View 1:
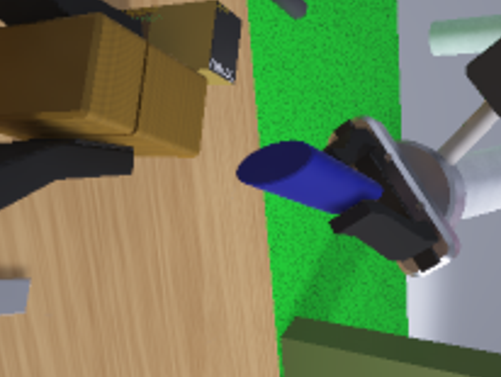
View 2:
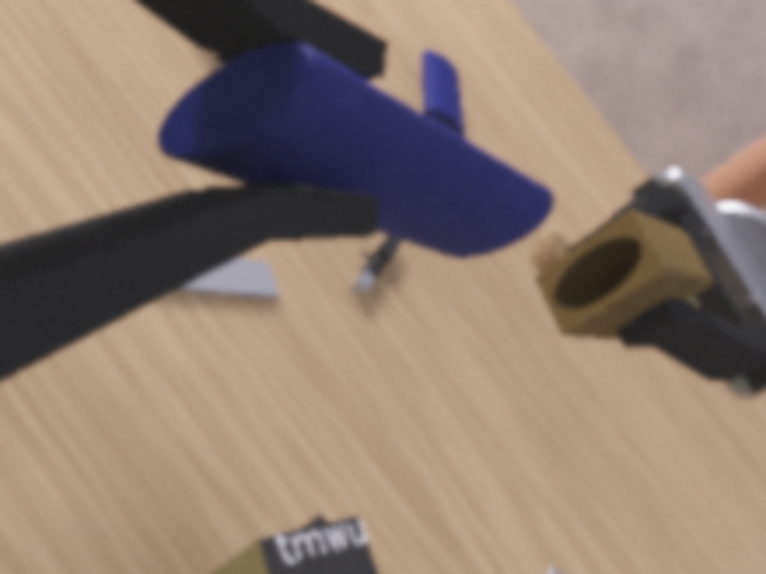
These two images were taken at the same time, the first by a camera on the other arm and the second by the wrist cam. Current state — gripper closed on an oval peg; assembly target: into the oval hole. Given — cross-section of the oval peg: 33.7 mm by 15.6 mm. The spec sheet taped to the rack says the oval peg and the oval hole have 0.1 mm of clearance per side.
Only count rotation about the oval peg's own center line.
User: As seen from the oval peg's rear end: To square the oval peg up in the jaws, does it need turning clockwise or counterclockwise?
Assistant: clockwise
